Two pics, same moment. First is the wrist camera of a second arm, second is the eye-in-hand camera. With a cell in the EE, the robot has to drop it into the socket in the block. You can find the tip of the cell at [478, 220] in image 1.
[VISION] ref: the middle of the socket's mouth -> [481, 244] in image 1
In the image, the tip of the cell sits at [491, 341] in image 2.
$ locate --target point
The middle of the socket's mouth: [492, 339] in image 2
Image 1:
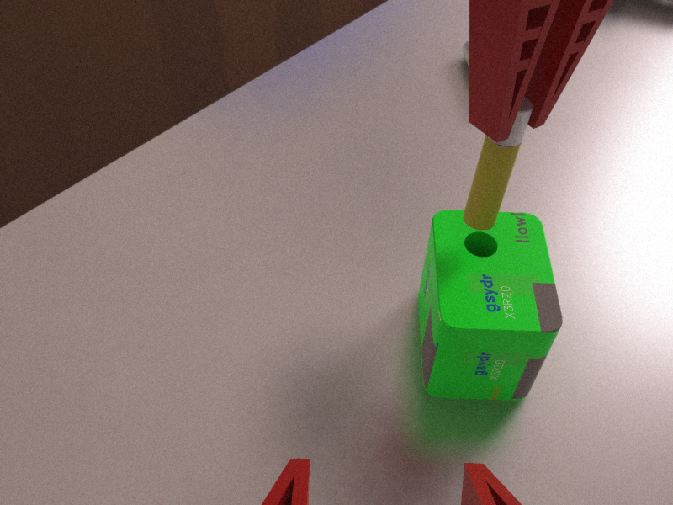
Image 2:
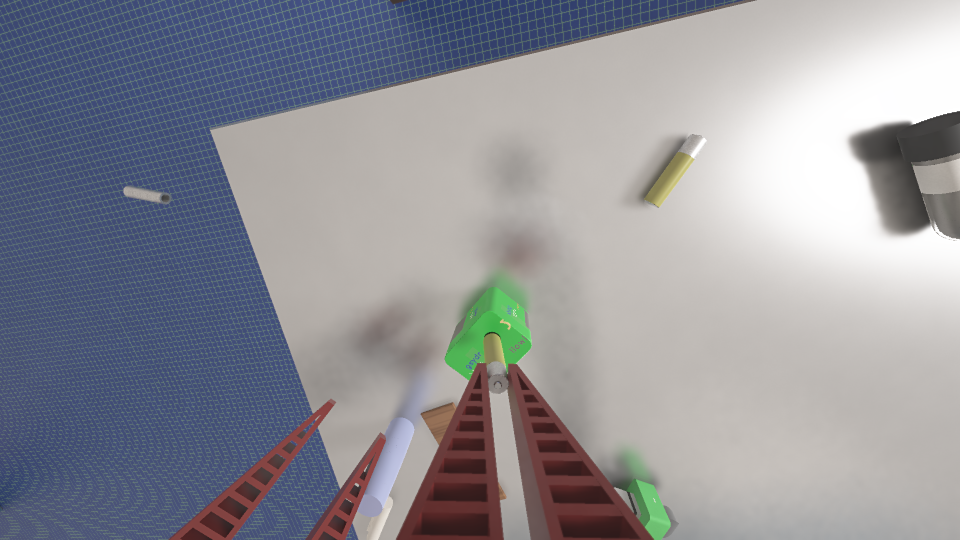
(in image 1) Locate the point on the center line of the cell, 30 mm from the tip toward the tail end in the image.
[502, 143]

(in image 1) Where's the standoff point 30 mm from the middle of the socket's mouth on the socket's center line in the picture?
[499, 178]

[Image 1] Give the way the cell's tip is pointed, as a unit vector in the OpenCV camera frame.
[-0.09, 0.72, 0.69]

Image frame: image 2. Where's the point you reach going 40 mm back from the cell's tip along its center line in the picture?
[497, 379]

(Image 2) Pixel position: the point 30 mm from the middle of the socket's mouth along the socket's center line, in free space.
[488, 367]

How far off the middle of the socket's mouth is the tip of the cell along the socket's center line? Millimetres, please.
8 mm

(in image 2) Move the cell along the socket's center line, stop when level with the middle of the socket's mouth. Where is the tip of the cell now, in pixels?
[492, 334]

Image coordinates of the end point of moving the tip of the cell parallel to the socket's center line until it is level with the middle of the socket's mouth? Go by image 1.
[474, 237]

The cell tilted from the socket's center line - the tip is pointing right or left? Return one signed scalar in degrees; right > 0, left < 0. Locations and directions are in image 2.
-7

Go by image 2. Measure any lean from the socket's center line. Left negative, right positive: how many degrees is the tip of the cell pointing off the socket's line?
-7°

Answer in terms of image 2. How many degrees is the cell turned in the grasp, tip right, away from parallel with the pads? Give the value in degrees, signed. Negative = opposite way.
0

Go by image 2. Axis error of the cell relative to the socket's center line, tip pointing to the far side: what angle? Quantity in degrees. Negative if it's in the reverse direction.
4

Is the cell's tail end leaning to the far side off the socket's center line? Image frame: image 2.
No

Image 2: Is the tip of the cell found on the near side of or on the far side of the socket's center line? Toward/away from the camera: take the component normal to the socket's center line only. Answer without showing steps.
Near side

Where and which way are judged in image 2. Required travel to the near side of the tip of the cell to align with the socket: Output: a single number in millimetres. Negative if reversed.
-4
